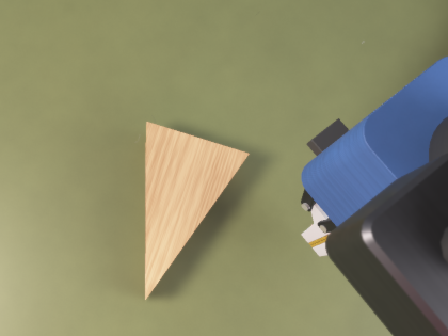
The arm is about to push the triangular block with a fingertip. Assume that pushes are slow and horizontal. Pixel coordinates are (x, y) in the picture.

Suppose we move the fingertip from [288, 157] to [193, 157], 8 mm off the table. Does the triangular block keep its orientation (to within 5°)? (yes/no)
no
